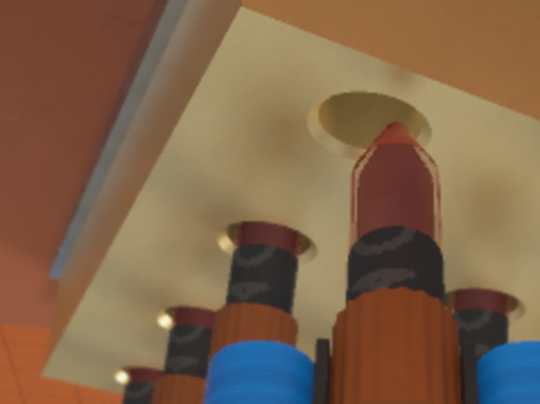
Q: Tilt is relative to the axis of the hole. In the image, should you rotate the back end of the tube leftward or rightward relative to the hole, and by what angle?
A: Leftward, 3°
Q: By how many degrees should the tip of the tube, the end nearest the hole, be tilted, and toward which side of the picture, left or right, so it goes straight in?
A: 3° to the right
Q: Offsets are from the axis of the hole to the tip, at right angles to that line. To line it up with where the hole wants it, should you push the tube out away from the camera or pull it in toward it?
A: Push out
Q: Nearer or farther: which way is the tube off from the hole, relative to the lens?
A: Nearer
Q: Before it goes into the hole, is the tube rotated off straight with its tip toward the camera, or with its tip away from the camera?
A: It's rotated with its tip away from the camera.
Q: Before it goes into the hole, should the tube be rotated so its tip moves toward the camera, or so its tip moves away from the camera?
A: It should be rotated so its tip moves toward the camera.
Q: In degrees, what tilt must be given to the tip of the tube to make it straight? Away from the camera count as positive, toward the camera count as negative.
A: -22°
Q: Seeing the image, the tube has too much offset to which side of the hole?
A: The right
